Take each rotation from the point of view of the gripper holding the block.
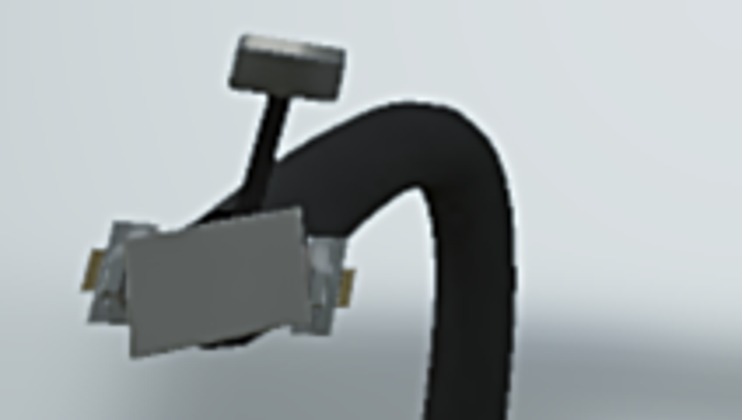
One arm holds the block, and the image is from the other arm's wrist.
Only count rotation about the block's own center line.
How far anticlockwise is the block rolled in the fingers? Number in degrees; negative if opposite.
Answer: -16
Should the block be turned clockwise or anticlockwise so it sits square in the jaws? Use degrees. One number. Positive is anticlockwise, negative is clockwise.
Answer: 16
